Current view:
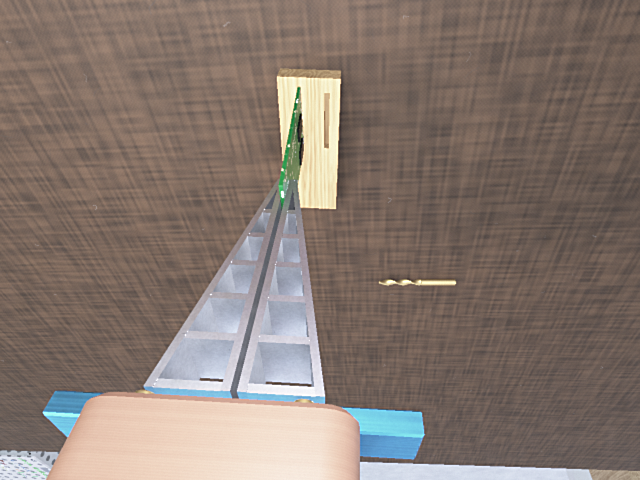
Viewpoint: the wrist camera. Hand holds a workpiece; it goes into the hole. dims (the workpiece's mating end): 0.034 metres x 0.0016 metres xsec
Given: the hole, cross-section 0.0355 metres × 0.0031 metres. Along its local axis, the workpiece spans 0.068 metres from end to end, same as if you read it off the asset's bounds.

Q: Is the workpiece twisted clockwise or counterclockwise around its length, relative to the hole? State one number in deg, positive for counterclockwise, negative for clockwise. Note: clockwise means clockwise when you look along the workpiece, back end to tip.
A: 1
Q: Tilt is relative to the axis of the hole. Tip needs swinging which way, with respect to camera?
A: Away from the camera.
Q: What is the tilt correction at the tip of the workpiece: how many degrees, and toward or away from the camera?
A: 9° away from the camera
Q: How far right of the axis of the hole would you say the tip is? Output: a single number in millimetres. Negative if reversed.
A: -14.3
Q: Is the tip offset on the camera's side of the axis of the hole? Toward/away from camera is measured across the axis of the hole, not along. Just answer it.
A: Yes
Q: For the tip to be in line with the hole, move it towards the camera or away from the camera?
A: Away
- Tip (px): (301, 116)
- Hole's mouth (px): (326, 122)
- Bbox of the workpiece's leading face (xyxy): [297, 86, 304, 143]
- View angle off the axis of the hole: 26 deg
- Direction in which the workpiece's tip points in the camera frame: [0.05, -0.77, 0.64]
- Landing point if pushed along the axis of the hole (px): (307, 91)
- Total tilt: 9 deg
